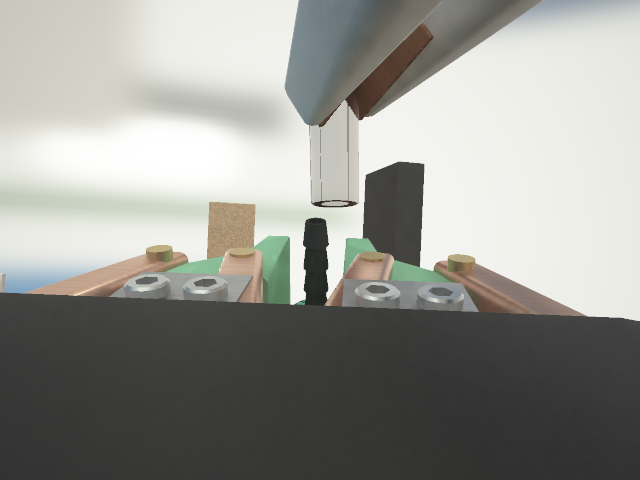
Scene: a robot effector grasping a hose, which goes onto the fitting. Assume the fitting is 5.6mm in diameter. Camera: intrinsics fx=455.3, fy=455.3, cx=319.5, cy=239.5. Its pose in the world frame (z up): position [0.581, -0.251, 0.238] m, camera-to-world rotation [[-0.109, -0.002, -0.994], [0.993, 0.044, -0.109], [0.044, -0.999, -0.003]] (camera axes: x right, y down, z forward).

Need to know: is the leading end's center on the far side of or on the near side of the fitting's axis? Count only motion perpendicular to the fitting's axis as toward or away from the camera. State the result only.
Far side
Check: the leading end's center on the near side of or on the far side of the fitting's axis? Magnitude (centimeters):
Far side, 0.49 cm
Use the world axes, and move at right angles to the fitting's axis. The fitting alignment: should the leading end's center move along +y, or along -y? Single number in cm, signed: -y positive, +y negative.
0.35
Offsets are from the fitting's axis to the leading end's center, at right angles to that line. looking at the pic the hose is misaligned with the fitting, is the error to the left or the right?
to the right
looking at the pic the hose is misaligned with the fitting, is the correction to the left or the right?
to the left
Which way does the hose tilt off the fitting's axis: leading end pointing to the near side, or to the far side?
Near side
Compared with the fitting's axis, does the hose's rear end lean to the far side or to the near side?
Far side
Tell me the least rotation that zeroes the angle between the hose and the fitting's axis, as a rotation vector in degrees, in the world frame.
[-2, 9, 1]
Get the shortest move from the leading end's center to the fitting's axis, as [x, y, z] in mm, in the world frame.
[4.9, -3.5, -2.0]
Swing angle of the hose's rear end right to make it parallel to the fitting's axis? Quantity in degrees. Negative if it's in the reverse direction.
1
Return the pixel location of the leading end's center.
(334, 203)
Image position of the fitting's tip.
(315, 221)
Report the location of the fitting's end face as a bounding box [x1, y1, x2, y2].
[305, 217, 326, 224]
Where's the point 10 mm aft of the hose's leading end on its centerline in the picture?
(334, 157)
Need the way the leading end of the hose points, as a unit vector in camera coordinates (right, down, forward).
[0.02, 0.97, 0.24]
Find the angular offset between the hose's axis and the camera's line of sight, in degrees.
81 degrees
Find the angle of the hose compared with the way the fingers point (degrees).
52 degrees
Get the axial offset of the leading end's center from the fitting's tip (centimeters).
0.23 cm
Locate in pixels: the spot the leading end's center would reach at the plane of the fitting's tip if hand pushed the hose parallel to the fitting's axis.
(334, 213)
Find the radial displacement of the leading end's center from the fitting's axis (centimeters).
0.63 cm
